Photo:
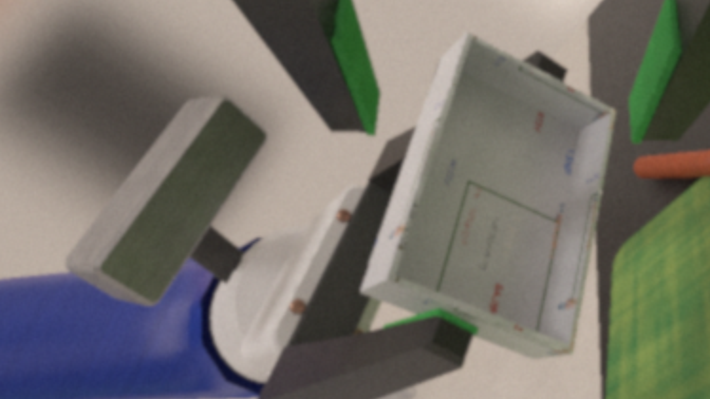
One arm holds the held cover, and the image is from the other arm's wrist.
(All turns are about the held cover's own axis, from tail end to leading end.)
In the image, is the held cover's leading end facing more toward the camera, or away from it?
Toward

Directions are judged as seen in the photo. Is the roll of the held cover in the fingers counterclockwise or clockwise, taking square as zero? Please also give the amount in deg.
Counterclockwise, 6.0°
